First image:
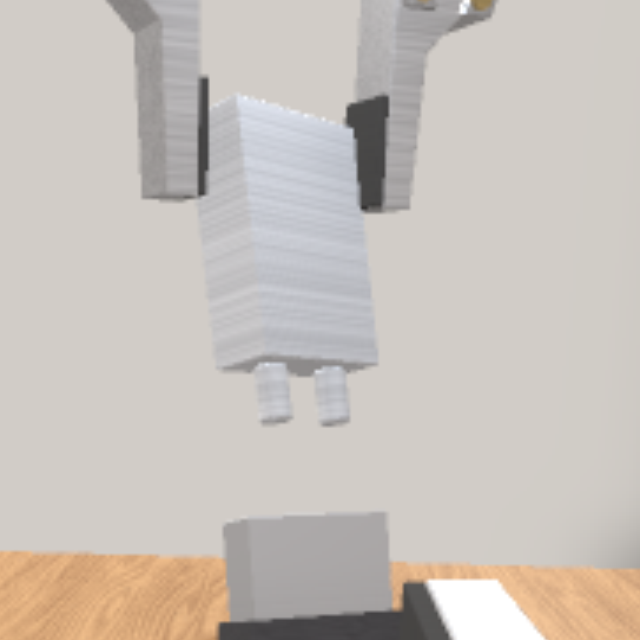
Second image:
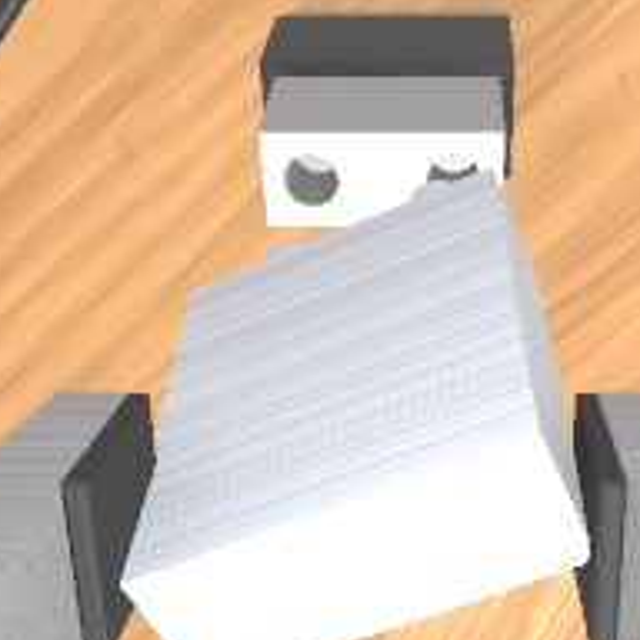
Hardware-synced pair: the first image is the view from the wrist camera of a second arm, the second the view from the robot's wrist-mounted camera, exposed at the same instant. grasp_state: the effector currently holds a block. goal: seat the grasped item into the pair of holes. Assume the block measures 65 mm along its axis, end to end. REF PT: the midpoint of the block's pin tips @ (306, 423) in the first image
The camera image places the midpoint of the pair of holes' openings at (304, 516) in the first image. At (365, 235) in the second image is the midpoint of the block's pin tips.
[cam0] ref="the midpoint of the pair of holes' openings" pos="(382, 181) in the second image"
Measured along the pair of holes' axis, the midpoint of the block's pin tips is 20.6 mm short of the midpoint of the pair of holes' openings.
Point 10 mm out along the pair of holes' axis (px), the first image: (301, 471)
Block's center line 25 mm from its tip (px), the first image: (293, 309)
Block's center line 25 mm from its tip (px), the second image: (363, 335)
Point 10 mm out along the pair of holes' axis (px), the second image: (379, 211)
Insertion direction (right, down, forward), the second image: [0.00, -0.62, 0.78]
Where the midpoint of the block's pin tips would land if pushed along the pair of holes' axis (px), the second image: (373, 170)
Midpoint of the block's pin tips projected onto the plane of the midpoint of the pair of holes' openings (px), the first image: (312, 515)

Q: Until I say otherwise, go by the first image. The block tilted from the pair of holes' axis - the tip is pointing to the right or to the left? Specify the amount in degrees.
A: Right, 3°

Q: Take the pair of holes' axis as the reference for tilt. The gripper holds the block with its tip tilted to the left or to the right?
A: The tip is tilted to the right.

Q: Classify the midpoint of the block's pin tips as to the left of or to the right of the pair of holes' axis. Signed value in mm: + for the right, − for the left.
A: 1.8

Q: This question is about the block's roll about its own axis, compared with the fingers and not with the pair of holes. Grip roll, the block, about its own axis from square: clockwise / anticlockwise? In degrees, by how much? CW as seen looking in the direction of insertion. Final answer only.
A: Anticlockwise, 23°

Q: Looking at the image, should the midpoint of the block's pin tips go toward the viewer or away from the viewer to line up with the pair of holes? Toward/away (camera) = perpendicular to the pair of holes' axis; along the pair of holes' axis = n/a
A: Away

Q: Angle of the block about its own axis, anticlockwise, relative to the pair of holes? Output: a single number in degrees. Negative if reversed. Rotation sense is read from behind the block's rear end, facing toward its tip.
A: 23
